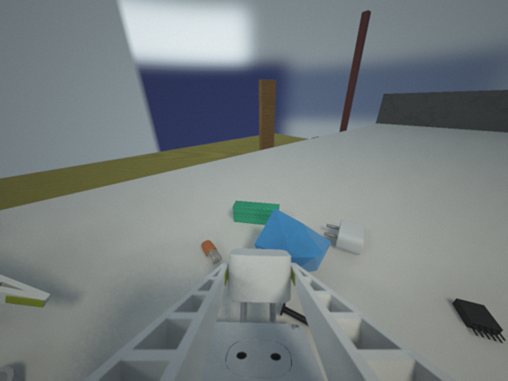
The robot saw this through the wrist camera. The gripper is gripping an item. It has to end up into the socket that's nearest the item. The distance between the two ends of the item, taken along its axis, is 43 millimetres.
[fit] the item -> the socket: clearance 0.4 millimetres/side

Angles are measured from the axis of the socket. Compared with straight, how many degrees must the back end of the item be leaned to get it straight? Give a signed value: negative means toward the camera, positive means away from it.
+3.0°
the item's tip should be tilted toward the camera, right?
yes
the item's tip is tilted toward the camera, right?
no
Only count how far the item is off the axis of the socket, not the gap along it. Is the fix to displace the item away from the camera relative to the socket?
No
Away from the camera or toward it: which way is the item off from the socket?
away
